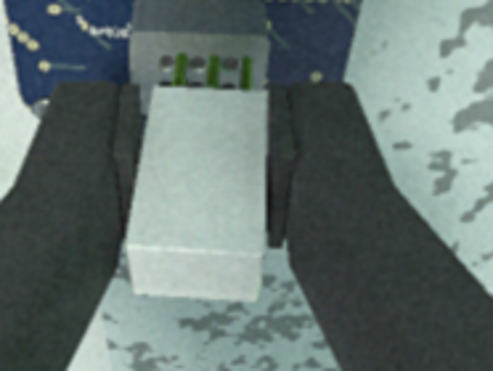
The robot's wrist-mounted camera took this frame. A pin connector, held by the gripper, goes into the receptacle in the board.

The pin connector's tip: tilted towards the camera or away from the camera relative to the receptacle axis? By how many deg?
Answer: towards, 5°
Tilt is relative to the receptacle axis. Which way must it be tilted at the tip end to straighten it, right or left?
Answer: left
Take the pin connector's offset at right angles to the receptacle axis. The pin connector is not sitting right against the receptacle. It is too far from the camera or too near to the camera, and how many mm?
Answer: Too near to the camera, by 1.8 mm.
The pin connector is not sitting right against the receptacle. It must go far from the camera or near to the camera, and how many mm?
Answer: Far from the camera, by 1.8 mm.
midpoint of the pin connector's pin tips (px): (214,71)
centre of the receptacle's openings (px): (197,76)
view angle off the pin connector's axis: 42°
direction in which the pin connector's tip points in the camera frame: [0.07, -0.74, 0.67]
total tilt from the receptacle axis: 7°
